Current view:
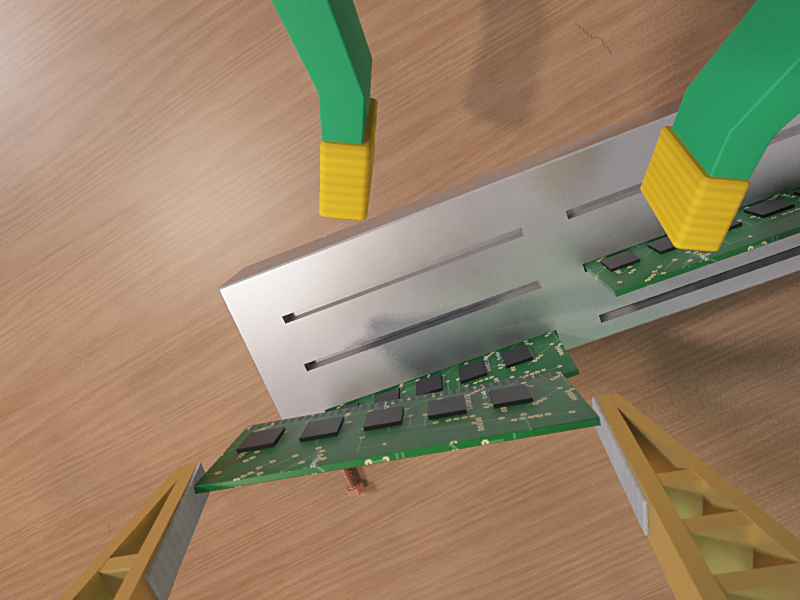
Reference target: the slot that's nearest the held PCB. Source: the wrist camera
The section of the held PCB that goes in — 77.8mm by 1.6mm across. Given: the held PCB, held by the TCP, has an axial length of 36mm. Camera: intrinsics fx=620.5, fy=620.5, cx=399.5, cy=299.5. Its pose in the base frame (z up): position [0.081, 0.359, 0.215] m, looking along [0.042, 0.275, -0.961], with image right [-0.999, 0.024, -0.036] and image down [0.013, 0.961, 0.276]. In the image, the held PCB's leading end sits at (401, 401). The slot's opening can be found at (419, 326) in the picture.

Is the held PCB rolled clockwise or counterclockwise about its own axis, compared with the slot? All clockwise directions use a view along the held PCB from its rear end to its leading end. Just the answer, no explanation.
Clockwise
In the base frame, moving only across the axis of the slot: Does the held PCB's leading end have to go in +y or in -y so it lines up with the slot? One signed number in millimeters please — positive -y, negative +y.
+4
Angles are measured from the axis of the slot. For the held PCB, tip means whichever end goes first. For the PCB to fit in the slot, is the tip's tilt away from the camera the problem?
Yes
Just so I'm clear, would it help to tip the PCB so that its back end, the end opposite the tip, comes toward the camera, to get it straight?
No
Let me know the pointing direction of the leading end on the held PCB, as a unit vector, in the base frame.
[-0.01, 0.15, -0.99]
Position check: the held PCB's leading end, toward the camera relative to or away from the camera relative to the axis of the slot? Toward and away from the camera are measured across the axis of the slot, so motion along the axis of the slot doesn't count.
Away
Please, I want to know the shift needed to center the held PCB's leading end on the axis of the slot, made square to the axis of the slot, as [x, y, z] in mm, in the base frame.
[-4.3, -3.9, 0.0]
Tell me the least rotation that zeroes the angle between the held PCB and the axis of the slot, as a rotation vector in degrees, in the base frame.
[-9, -1, 0]
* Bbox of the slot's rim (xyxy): [305, 280, 539, 370]
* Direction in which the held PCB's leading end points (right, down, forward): [0.05, -0.12, 0.99]
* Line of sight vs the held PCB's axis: 17 degrees
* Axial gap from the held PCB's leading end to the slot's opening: 46 mm
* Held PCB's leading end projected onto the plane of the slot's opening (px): (406, 338)
